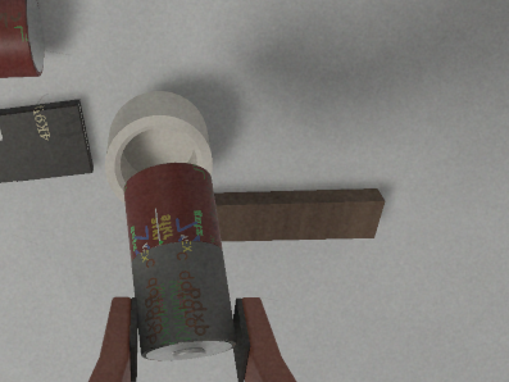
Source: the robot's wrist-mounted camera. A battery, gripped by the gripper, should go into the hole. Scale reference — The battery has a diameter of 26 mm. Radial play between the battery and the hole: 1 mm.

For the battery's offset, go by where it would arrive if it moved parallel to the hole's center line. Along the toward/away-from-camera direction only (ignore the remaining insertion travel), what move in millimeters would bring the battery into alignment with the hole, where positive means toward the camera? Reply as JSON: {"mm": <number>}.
{"mm": -14}
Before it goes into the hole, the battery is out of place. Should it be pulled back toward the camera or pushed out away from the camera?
Pushed out
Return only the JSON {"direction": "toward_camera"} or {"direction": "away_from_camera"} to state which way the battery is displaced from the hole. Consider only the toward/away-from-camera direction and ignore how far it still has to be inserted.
{"direction": "toward_camera"}
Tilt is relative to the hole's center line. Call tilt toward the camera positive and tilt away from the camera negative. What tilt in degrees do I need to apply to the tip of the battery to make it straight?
-33°
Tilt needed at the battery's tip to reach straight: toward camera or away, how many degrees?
Away, 33°
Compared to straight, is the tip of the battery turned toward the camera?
Yes
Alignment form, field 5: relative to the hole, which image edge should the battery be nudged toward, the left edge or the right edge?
Left edge
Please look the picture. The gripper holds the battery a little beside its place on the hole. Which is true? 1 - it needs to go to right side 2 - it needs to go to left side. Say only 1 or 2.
2
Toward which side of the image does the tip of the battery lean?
Left
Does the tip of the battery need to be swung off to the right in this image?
Yes.
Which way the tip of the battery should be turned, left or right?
It should be turned to the right.
